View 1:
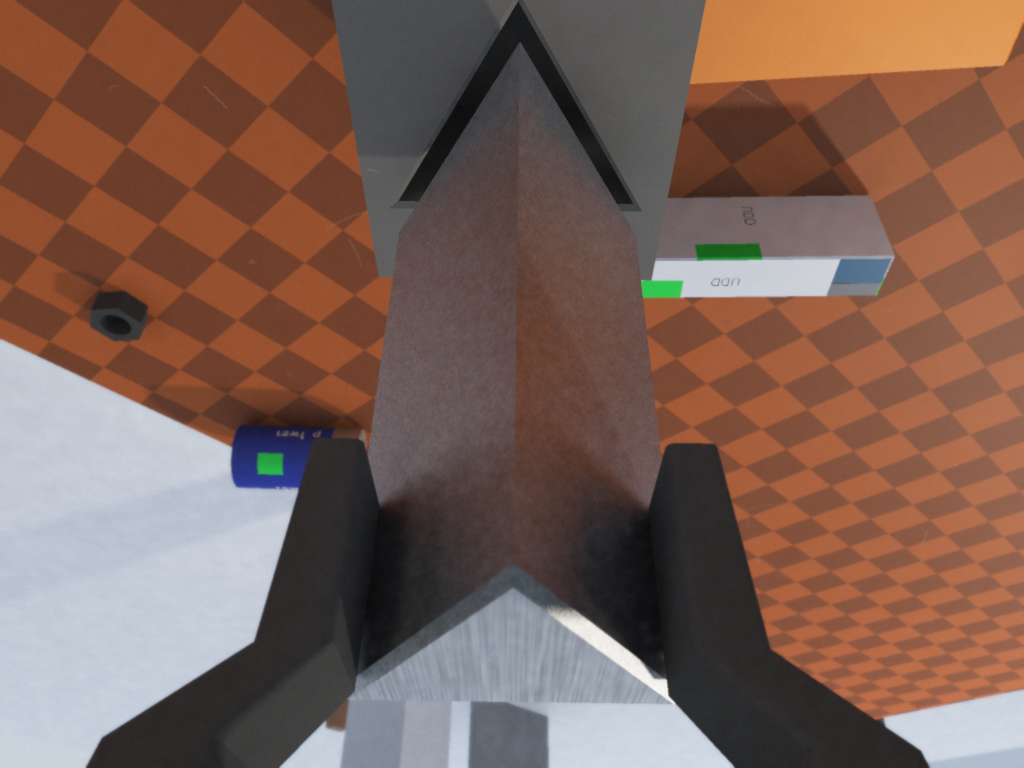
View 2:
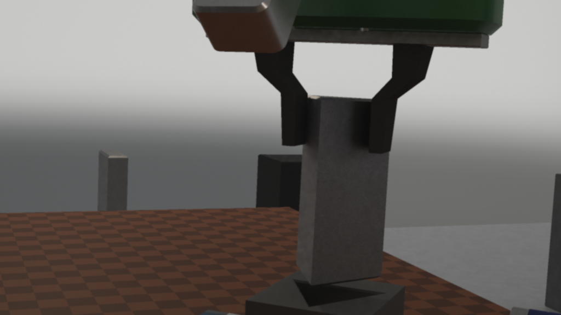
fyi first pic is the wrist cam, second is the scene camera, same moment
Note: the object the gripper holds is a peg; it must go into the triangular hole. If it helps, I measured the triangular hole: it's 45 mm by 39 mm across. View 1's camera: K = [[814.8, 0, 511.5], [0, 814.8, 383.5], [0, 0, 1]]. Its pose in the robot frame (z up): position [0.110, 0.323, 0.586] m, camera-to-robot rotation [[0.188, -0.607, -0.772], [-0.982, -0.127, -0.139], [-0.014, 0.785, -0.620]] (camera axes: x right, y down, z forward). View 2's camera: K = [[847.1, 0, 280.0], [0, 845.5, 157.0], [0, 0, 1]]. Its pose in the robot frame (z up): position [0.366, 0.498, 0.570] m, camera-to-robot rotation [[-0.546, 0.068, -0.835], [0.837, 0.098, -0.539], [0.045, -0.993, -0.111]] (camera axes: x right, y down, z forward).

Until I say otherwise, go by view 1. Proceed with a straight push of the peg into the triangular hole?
Yes. It's lined up and straight, so slide it straight in.
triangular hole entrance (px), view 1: (516, 148)
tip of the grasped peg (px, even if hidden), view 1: (518, 174)
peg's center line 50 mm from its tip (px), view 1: (515, 411)
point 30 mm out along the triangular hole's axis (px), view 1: (514, 265)
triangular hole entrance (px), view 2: (329, 292)
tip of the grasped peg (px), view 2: (329, 277)
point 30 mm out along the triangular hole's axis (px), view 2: (332, 230)
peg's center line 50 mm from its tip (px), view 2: (335, 171)
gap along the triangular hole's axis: 7.5 mm
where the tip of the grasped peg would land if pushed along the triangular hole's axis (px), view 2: (328, 292)
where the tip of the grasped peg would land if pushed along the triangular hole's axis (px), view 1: (518, 148)
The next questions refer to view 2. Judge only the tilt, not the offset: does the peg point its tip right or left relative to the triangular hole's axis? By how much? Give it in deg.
0°
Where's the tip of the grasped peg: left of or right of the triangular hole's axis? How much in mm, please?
left, 0.3 mm
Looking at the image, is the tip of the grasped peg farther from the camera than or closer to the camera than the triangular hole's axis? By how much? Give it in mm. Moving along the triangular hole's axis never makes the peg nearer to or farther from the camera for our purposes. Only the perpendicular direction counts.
farther, 0.2 mm
